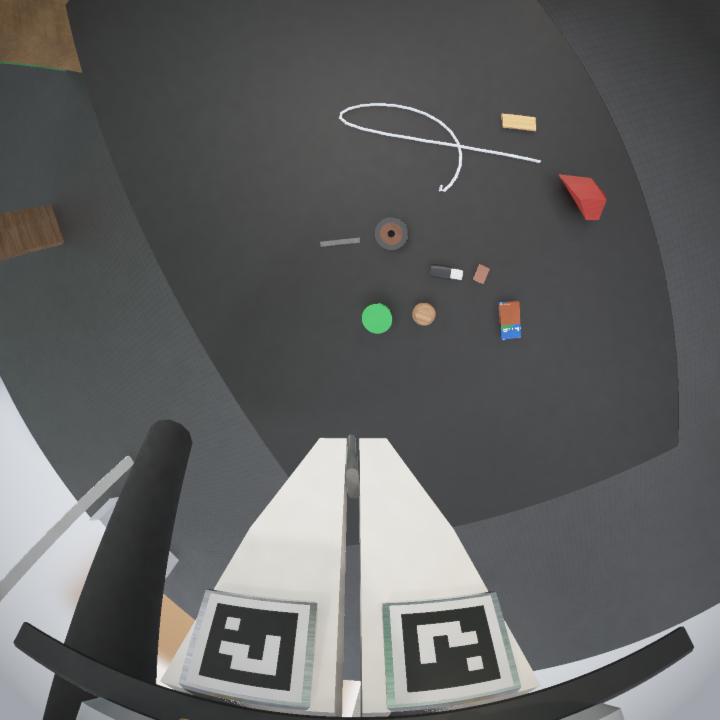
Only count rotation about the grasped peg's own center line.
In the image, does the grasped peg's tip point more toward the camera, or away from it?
Away

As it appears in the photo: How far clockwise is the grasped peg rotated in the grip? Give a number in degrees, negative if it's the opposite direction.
-6

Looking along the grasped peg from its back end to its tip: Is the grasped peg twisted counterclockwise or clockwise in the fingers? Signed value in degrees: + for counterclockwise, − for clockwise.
6
